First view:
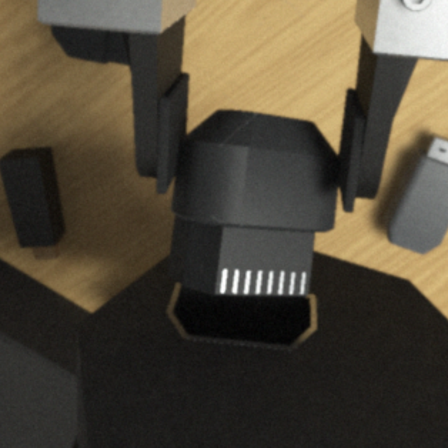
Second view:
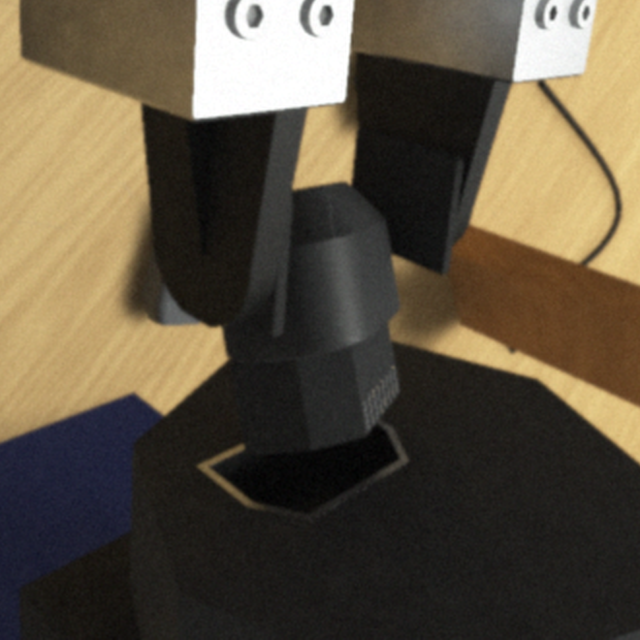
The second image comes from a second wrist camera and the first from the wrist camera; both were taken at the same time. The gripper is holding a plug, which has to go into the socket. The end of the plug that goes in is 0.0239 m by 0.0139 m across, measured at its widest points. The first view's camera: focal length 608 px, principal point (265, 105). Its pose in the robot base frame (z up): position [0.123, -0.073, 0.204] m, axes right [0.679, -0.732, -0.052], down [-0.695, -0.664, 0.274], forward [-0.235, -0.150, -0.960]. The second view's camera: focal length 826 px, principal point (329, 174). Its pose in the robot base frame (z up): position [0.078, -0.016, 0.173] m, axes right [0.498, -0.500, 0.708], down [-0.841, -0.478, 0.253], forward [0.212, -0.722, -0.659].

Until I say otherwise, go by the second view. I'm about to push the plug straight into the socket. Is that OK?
Not yet. Swing the plug's rear end 15° right and 16° closer to the camera, pivoting on its leading end. Twist it 27° clockwise, as seen from its rear end. Shift the plug 1.6 mm left and 1.1 mm farther from the camera. Then guide it straight in.
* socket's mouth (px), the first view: (242, 314)
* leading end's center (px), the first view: (245, 286)
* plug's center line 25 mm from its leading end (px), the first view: (262, 141)
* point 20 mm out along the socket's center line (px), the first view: (251, 212)
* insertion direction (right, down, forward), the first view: [-0.08, 0.96, 0.28]
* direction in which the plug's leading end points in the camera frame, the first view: [-0.12, 0.99, -0.09]
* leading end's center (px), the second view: (332, 417)
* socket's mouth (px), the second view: (316, 457)
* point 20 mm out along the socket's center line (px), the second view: (329, 319)
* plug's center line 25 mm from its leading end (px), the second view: (300, 224)
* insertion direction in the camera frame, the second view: [-0.08, 0.96, 0.28]
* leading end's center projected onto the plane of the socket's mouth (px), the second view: (328, 464)
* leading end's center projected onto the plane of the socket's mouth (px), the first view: (242, 321)
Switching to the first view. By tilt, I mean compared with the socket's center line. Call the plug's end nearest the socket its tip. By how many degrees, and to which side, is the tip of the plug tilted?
2° to the left
